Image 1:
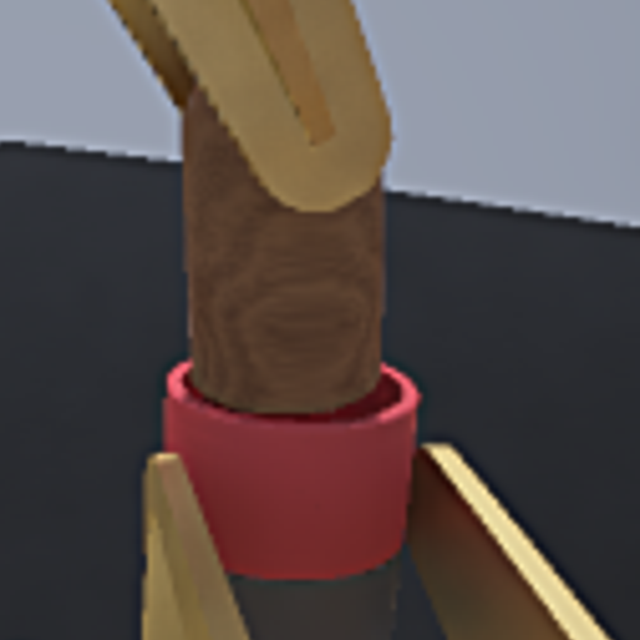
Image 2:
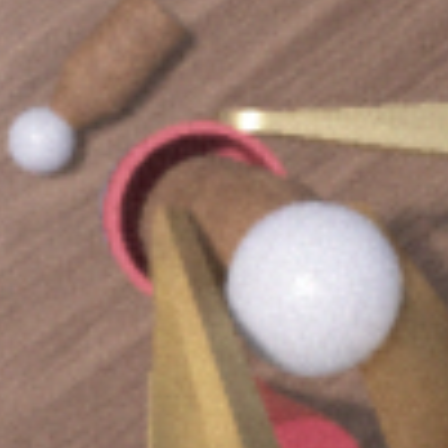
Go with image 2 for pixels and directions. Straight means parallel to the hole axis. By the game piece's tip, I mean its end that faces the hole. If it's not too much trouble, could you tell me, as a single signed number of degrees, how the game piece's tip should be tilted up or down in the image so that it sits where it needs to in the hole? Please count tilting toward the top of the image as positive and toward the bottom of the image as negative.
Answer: -6°
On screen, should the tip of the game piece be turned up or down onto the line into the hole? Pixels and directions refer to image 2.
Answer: down
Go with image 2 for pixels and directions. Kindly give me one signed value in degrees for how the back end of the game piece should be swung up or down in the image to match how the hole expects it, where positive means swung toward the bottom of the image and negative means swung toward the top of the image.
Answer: -6°
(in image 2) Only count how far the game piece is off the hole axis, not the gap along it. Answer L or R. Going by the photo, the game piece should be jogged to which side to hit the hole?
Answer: L
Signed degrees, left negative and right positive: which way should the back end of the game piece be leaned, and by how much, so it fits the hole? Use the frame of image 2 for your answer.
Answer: -6°
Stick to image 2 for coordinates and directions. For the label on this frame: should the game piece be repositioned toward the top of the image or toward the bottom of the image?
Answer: Top
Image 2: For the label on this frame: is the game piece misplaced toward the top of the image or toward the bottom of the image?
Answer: Bottom
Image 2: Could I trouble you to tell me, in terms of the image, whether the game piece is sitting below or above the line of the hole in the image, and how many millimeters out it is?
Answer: Below, 2 mm
